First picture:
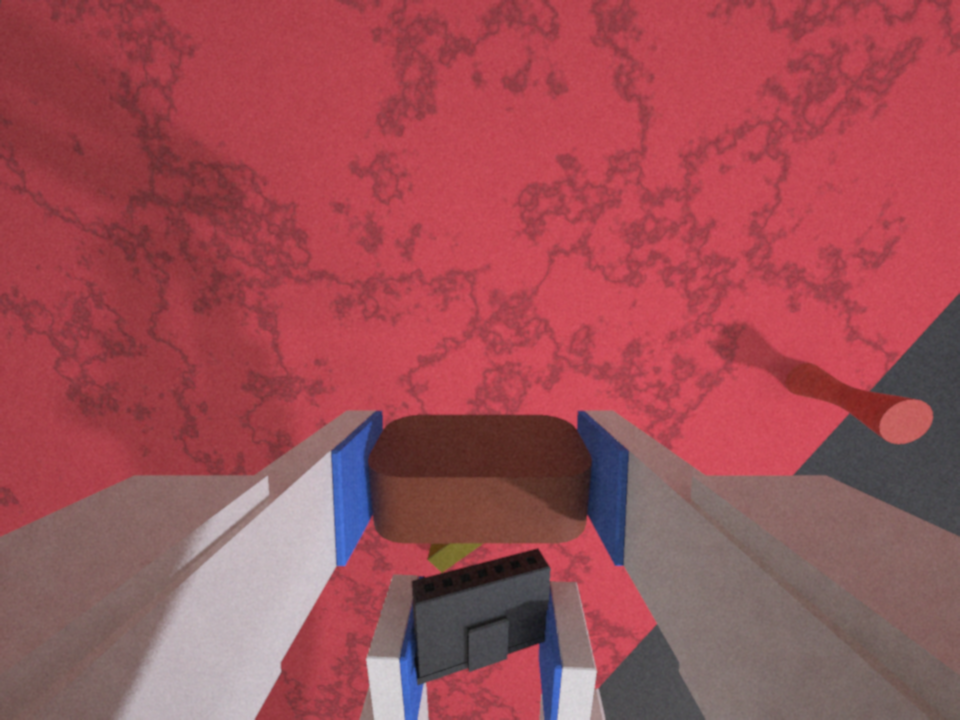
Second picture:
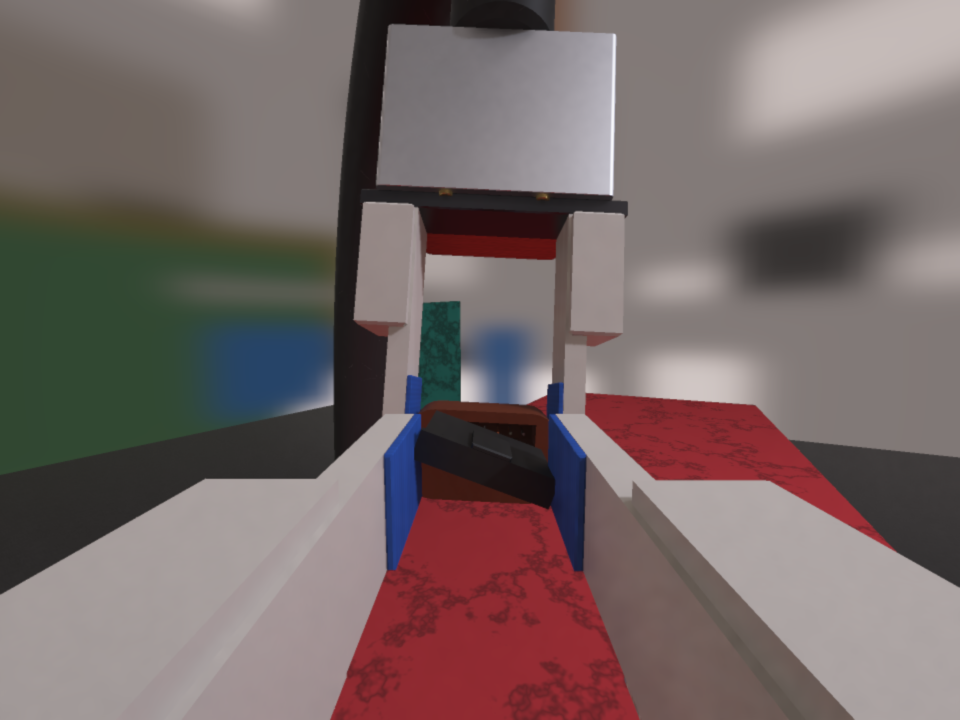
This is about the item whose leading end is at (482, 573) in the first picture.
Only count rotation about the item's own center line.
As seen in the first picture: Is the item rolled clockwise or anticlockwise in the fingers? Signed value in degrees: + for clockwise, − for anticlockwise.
-21
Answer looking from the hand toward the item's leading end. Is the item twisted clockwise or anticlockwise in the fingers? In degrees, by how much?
Clockwise, 21 degrees
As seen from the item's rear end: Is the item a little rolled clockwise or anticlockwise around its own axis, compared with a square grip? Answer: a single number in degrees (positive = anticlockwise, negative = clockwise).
-21
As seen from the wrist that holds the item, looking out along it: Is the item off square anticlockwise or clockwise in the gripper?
Clockwise
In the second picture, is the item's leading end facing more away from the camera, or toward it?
Away
